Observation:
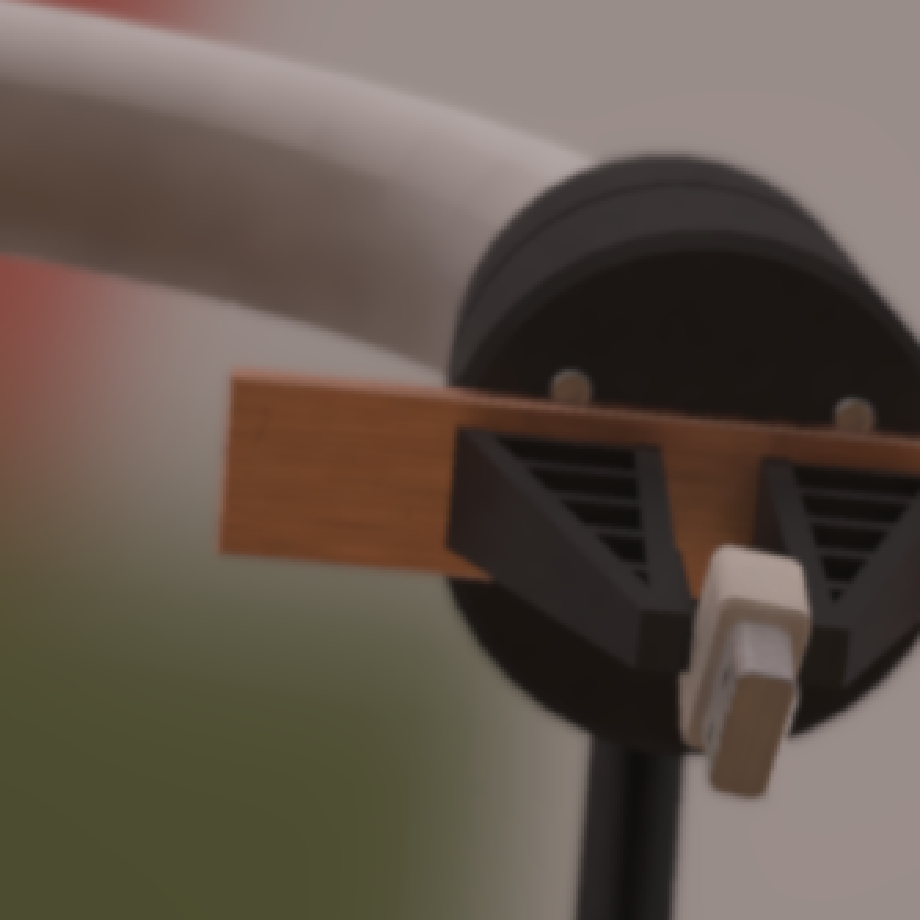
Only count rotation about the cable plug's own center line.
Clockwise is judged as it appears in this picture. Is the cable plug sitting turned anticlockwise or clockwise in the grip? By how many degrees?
7.3° clockwise
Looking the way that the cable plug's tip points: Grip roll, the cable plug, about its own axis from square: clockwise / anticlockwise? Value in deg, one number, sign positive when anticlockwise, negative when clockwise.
7.3
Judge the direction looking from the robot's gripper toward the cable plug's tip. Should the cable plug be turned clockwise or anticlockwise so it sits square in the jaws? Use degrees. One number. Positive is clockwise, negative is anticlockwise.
7.3
